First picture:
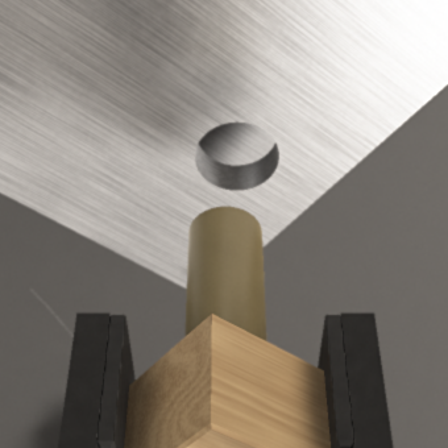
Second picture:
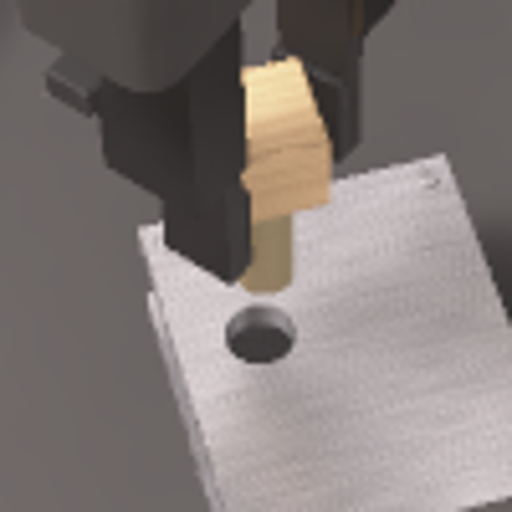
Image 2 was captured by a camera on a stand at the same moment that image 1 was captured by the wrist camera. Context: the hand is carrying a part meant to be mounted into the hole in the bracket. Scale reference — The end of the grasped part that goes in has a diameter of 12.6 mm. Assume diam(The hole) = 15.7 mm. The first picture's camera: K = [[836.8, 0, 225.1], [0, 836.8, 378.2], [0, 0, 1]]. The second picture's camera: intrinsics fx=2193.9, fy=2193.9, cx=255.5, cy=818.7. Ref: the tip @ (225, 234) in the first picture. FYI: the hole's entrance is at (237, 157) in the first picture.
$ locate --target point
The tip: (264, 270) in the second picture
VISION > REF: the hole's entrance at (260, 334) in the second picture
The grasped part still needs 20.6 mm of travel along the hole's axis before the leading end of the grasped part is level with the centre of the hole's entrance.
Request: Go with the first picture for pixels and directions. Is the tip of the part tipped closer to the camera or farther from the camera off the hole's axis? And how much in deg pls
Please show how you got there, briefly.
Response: If it were straight, the part would be seen about 44° from end-on
It's seen about 43° from end-on
Its rear end leans 44 - 43 = 1° closer to the camera, so its tip points farther from the camera
=> 1° farther
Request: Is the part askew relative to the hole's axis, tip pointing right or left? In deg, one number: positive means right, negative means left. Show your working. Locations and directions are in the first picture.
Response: Tip at (225, 234)
30 mm back along its center line: (225, 374)
If it were straight, that would be at (225, 375)
The difference has a component of 0.6 px right
At about 6.72 px/mm, that's 0.6 / 6.72 = 0.1 mm
Its rear end leans asin(0.1 / 30) = 0° that way
=> 0
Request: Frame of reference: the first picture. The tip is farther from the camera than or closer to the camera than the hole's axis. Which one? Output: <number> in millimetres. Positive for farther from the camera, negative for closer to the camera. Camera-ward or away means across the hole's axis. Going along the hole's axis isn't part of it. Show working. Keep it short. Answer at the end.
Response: The first picture: tip at (225, 234), hole at (237, 157)
The second picture: tip at (264, 270), hole at (260, 334)
Let g be the gap along the axis, d the offset away from the first picture's camera, and s the offset to the right in the first picture
s ≈ -2.2 mm
In the first picture it looks 12.6 mm out along the axis: 0.62 g + 0.78 d + 0.01 s = 12.6
In the second picture it looks 1.5 mm across the axis (right is positive): -0.79 d - 0.62 s = 1.5
Solving: g = 20.6 mm, d = -0.2 mm
=> -0.2
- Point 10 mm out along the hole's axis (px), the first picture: (237, 193)
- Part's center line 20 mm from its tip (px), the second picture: (263, 210)
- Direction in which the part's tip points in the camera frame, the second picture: [0.02, 0.37, 0.93]
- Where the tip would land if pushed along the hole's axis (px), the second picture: (267, 328)
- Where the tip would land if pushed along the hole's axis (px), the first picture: (225, 156)
